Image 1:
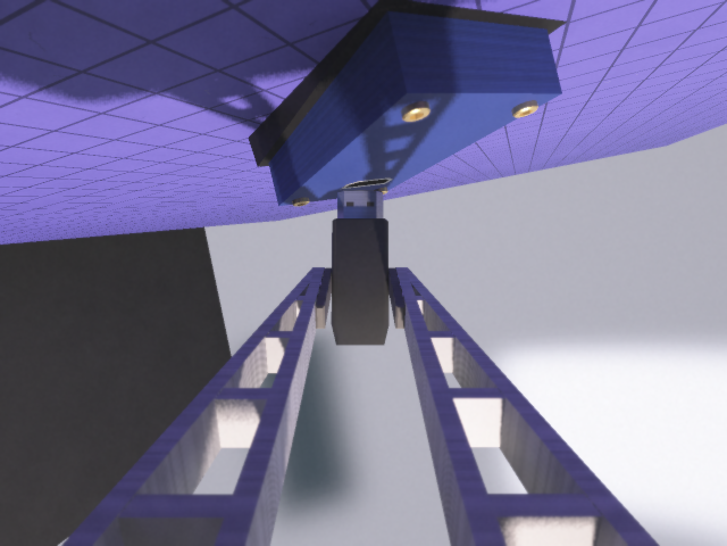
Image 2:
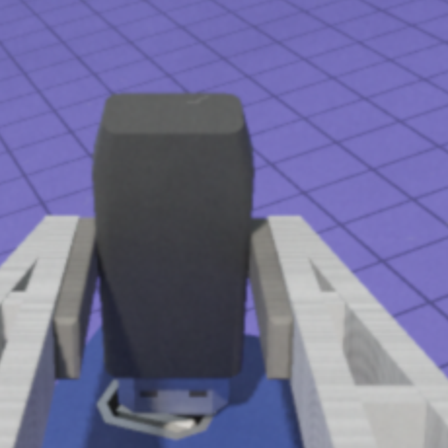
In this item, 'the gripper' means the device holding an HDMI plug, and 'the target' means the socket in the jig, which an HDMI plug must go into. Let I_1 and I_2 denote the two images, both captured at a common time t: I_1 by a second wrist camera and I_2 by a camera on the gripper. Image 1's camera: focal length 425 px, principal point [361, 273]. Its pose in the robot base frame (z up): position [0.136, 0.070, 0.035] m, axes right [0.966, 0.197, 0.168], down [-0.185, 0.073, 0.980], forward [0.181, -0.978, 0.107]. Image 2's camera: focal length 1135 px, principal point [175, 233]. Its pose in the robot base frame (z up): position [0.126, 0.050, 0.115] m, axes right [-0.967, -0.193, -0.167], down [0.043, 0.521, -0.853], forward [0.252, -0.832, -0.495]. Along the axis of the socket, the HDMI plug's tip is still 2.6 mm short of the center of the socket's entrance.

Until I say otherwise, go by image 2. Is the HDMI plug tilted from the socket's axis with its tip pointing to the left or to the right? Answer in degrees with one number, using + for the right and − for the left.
-11
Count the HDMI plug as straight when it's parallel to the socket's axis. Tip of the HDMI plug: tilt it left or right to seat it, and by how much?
Right by 11°
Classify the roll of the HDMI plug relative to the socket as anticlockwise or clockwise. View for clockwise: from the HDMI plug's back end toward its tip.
anticlockwise
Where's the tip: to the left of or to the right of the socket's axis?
right
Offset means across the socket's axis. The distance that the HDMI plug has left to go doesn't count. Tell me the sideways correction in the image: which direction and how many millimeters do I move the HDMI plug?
Left, 2.8 mm
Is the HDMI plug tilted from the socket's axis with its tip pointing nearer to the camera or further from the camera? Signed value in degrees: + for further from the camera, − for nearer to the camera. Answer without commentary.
9
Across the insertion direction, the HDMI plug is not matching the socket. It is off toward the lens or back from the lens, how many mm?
Toward the lens, 2.2 mm.
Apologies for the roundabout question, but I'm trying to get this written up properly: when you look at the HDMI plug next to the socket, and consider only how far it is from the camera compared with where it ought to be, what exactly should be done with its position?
Move it farther from the camera
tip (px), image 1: [360, 192]
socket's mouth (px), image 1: [368, 182]
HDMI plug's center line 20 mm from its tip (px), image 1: [360, 256]
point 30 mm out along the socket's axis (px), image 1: [390, 277]
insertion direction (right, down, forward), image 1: [-0.23, -0.97, 0.01]
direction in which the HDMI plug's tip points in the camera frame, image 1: [0.00, -0.99, 0.12]
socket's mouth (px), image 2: [153, 411]
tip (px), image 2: [173, 401]
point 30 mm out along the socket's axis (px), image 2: [91, 232]
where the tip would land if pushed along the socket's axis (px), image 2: [177, 415]
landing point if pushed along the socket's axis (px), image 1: [358, 184]
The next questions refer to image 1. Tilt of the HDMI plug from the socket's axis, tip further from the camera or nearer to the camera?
further
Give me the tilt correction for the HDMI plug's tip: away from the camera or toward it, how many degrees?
Toward the camera, 7°
